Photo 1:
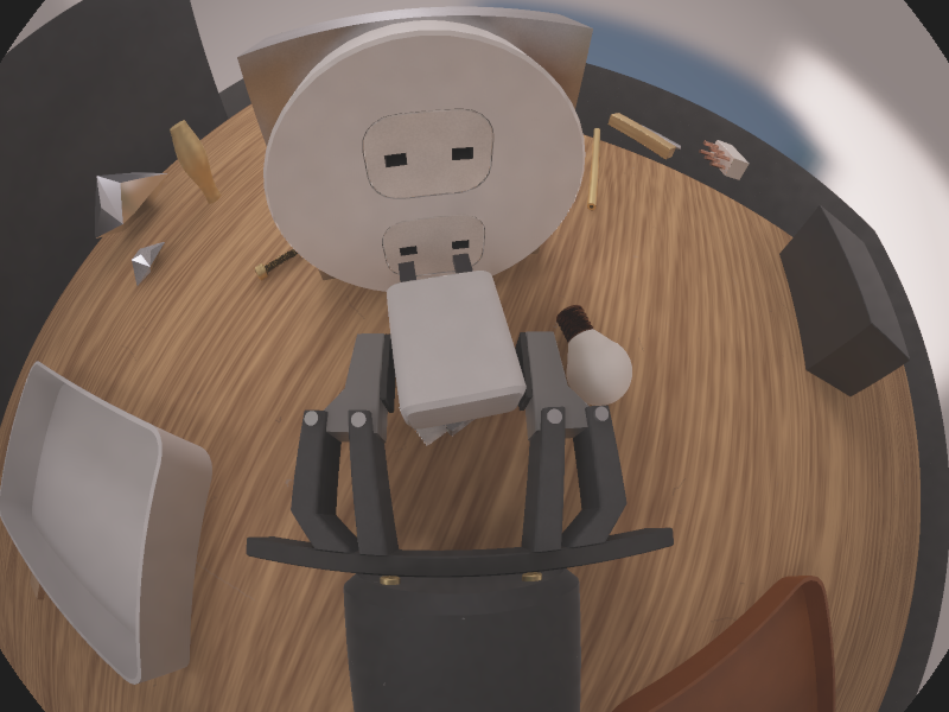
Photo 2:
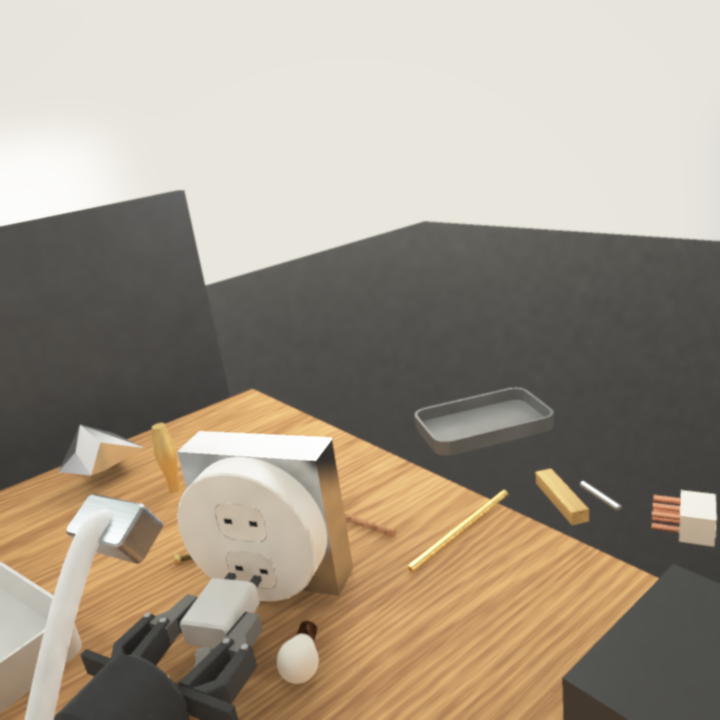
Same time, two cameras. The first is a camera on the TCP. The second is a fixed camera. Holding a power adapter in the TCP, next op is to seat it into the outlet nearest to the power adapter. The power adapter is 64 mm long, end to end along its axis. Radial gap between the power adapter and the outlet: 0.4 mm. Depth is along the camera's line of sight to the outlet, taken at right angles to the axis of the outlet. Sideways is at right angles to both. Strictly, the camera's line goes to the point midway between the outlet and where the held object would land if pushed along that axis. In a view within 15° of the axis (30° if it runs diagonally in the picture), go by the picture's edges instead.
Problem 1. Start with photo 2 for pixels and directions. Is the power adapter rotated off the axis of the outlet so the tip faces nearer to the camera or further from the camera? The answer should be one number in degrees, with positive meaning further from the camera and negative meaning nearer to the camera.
1.4
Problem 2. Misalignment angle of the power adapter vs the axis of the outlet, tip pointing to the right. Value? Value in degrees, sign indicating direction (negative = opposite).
-1.7
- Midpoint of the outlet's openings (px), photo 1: (434, 247)
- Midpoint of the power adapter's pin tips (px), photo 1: (433, 260)
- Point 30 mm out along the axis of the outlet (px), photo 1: (443, 305)
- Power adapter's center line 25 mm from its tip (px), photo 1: (443, 310)
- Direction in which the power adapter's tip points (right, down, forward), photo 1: [-0.21, -0.88, 0.43]
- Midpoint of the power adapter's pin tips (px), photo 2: (245, 575)
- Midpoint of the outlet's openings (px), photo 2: (251, 569)
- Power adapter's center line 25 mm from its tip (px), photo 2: (230, 598)
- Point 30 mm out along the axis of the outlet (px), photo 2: (232, 596)
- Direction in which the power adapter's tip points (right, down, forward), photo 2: [0.29, -0.38, 0.88]
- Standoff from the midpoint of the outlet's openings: 7.5 mm
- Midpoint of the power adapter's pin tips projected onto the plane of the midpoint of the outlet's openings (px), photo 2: (249, 569)
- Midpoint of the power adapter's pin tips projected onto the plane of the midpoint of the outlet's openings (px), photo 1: (431, 247)
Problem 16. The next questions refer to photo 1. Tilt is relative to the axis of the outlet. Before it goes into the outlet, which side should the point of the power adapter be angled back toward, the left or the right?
It should be angled back toward the right.
